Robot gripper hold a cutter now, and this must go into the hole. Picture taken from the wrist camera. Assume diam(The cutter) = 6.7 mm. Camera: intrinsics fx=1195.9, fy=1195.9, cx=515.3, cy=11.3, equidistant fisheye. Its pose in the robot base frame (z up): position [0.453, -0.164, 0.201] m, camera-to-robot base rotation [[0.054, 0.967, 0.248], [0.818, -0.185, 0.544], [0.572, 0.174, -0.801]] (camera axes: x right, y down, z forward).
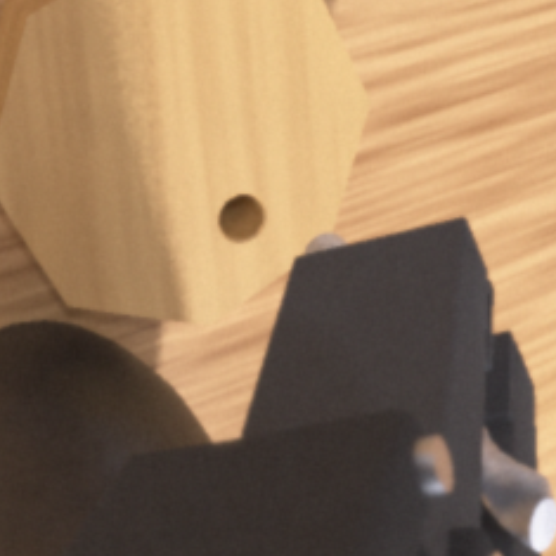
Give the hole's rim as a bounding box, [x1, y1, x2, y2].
[219, 194, 265, 241]
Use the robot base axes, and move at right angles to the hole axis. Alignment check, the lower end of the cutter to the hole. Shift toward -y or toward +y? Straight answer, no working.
+y
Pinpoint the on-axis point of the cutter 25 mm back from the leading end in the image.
[387, 333]
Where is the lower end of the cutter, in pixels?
[324, 252]
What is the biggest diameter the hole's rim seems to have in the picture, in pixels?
49
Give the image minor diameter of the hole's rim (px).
43
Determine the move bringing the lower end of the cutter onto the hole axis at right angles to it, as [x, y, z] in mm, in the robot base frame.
[9.0, 2.3, 0.0]
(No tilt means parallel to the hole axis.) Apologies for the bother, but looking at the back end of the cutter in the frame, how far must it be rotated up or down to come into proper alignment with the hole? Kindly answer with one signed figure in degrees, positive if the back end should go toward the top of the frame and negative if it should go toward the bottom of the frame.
+3°
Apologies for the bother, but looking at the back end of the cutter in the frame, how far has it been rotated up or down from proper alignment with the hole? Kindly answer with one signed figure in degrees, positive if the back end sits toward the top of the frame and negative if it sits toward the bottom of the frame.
-3°
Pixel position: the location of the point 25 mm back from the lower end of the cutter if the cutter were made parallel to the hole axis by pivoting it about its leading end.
[412, 318]
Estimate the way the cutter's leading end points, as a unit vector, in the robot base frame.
[-0.04, 0.14, -0.99]
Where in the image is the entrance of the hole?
[242, 217]
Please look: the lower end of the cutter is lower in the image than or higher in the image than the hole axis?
higher
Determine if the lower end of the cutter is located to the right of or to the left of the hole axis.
left
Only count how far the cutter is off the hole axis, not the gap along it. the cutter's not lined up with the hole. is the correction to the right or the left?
to the right
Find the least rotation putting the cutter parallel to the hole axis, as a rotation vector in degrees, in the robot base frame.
[-8, -2, 0]
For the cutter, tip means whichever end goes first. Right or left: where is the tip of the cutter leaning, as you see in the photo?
right
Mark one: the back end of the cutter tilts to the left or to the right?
left
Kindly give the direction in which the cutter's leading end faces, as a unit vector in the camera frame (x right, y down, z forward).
[-0.45, -0.24, 0.86]
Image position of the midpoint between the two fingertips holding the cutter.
[418, 327]
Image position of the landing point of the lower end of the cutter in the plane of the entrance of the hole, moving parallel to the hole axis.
[223, 173]
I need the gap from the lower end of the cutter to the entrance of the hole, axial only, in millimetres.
39
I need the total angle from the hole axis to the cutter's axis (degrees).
9
